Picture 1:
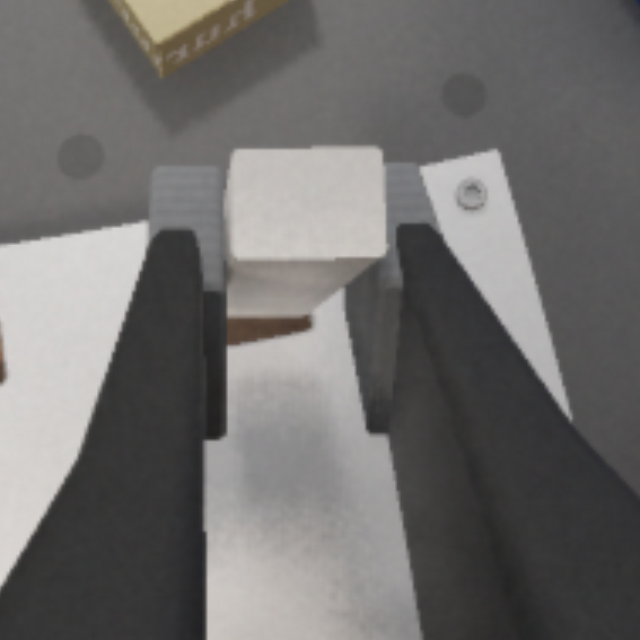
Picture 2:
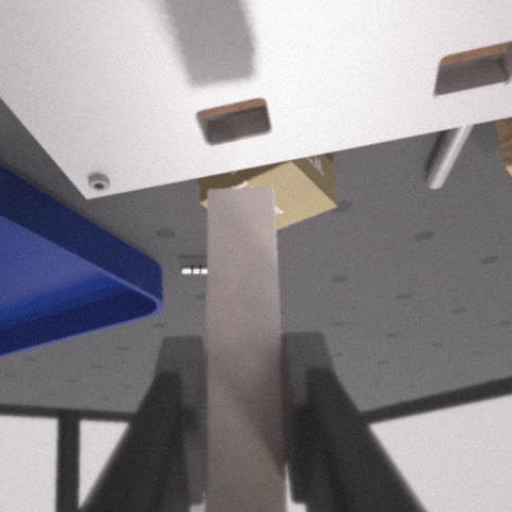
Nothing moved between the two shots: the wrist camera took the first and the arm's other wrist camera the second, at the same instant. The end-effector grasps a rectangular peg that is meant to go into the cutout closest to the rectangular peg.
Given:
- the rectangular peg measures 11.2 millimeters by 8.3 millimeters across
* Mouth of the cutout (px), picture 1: [262, 304]
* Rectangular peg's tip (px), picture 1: [262, 282]
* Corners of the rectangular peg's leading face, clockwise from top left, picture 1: [214, 248], [308, 247], [310, 315], [214, 316]
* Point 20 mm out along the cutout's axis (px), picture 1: [264, 275]
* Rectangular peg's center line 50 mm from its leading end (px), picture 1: [302, 214]
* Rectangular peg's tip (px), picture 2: [241, 203]
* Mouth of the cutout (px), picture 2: [234, 123]
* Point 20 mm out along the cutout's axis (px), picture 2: [241, 220]
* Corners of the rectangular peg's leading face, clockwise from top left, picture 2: [207, 189], [274, 186], [272, 216], [210, 218]
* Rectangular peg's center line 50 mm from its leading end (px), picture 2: [245, 497]
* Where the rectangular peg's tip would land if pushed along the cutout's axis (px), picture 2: [235, 122]
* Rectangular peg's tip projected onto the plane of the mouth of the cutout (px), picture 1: [260, 305]
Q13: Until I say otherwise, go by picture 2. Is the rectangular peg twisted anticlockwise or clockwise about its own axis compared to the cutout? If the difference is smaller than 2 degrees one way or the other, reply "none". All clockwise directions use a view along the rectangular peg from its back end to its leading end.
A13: Clockwise
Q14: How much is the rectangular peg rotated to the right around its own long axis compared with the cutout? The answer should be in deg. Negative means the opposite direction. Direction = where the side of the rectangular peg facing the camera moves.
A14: 10
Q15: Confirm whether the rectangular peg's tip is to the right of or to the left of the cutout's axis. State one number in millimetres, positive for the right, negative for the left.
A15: 0.2
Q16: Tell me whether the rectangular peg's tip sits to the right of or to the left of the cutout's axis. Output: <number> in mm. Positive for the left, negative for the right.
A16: -0.2
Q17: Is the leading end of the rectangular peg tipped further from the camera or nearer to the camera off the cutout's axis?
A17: Further
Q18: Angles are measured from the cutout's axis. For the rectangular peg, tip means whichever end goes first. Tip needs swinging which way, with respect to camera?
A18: Toward the camera.
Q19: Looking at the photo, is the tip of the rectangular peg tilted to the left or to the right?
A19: To the right.
